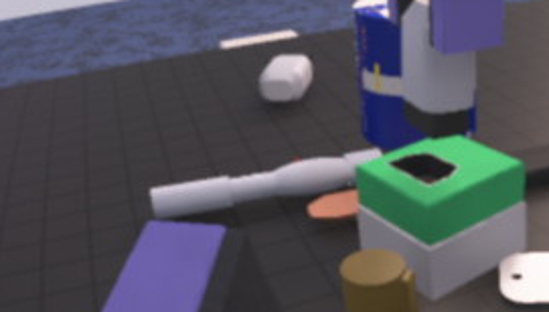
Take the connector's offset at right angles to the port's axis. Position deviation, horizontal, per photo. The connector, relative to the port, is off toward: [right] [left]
Right
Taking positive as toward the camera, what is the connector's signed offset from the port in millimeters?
-3.5 mm
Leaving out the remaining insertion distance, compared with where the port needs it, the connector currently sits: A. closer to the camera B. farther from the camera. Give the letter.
B
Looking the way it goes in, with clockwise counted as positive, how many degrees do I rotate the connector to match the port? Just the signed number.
-13
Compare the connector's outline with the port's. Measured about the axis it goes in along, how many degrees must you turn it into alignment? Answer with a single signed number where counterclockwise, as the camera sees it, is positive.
+13 degrees
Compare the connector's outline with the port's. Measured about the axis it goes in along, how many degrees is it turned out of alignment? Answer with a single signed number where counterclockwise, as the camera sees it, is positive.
-13 degrees
